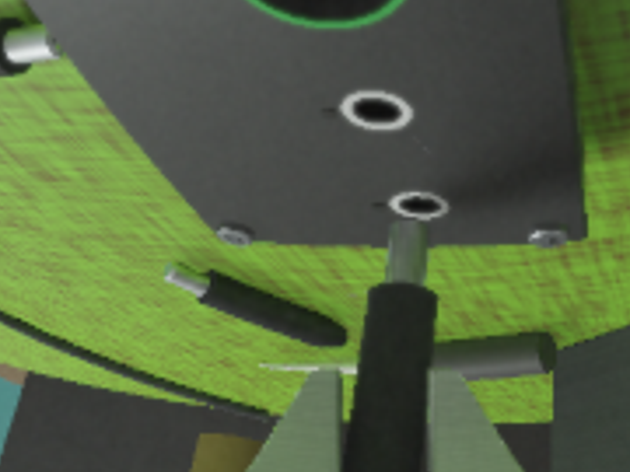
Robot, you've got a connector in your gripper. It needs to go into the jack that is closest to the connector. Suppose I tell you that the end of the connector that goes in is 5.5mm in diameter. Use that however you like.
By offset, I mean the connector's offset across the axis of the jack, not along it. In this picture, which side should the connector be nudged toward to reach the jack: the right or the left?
It should be nudged toward the right.
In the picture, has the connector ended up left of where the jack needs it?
Yes
